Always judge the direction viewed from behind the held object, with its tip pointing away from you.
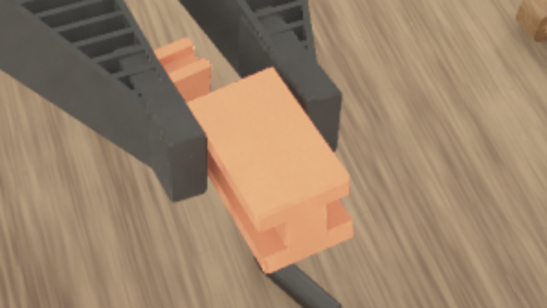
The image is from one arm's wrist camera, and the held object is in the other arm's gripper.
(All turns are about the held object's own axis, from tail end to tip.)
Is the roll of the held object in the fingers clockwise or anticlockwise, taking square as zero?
clockwise
